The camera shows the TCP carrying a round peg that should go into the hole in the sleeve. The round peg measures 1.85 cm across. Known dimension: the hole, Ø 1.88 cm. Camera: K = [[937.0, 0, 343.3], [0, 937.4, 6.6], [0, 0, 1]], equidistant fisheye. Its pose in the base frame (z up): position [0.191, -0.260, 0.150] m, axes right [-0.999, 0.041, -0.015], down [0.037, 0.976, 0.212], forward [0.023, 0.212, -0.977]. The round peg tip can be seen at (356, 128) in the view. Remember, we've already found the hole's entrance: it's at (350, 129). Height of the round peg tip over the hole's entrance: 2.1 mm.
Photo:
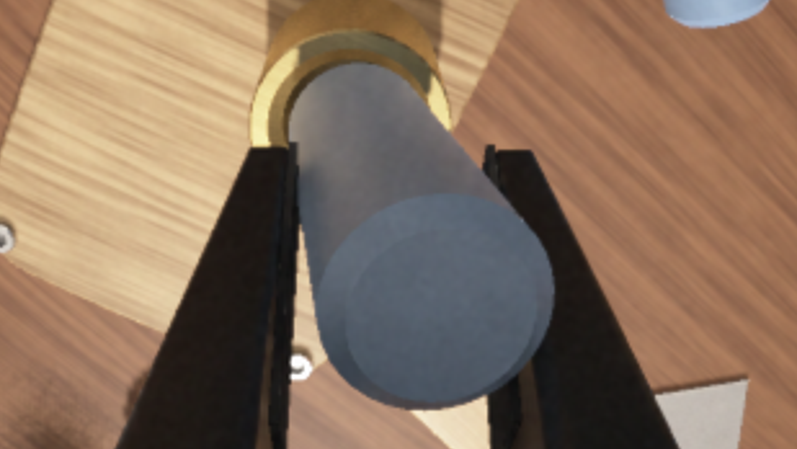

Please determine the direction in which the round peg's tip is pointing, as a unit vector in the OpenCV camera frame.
[-0.09, -0.11, 0.99]
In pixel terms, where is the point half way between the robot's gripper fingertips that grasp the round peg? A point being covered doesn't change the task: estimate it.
(389, 180)
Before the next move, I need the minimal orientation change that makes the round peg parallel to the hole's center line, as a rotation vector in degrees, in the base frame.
[-5, 6, 0]
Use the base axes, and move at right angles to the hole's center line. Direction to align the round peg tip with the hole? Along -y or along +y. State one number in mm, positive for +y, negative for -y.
+1
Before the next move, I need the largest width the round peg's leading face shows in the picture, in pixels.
108
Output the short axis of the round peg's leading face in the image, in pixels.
103
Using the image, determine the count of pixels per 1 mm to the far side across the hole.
6.9
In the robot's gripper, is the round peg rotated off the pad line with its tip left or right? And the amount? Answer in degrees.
6° left
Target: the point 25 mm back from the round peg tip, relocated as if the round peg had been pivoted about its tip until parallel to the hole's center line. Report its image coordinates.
(356, 205)
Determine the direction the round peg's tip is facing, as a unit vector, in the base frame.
[0.11, 0.09, -0.99]
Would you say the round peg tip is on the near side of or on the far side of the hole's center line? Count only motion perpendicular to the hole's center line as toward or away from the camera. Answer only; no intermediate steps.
Near side
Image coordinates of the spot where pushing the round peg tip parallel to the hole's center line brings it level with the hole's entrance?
(356, 123)
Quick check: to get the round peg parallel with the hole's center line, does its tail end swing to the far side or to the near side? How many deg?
6° to the far side
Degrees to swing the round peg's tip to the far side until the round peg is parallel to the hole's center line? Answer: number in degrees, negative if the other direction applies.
-6
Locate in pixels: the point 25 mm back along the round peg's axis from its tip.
(381, 183)
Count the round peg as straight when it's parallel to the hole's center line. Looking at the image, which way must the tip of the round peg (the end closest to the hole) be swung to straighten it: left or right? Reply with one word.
right
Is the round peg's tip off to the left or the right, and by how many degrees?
The left, 6°
